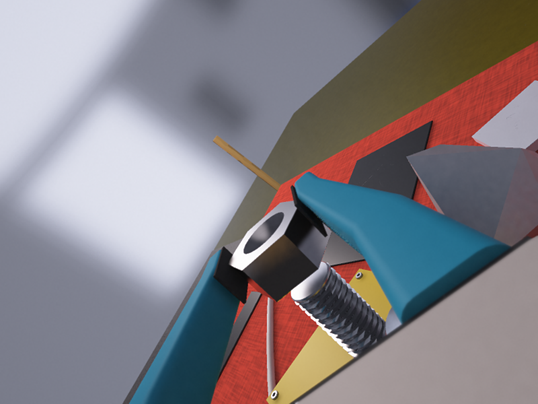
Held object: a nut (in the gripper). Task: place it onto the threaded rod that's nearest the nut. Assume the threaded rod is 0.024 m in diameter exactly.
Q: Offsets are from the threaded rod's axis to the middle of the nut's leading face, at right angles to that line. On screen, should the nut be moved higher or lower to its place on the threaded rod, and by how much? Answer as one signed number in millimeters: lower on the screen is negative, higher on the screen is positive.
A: -0.9 mm

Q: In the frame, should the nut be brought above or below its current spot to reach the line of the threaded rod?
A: Below
